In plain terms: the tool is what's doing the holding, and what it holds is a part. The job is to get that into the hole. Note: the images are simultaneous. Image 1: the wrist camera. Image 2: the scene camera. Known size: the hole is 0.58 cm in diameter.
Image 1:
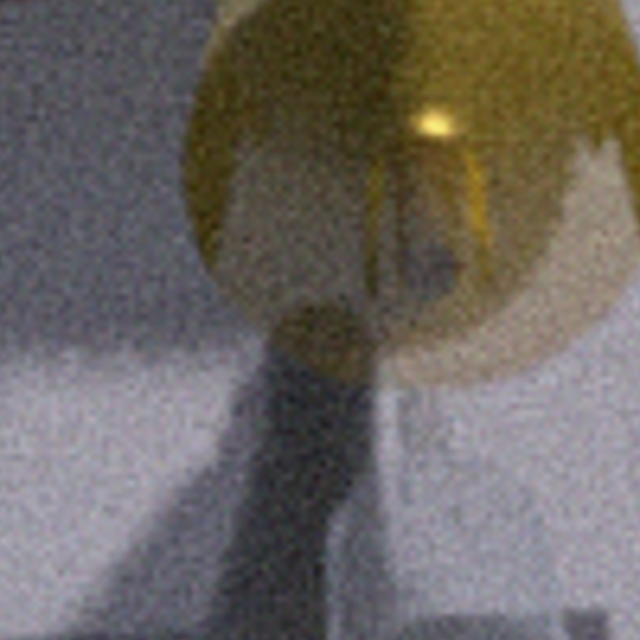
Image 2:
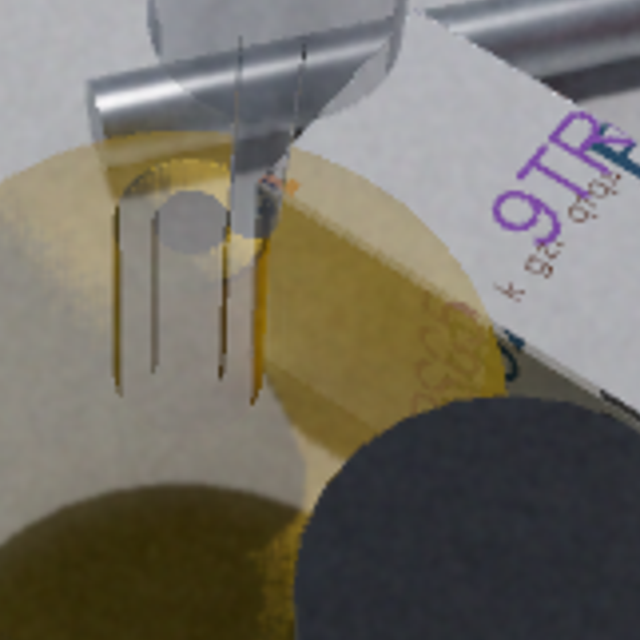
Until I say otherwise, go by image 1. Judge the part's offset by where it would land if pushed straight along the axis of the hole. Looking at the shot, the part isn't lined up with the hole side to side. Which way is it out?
Left
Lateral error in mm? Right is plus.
-1 mm
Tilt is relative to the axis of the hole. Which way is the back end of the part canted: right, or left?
It's canted right.
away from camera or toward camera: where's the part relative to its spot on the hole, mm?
away from camera, 8 mm
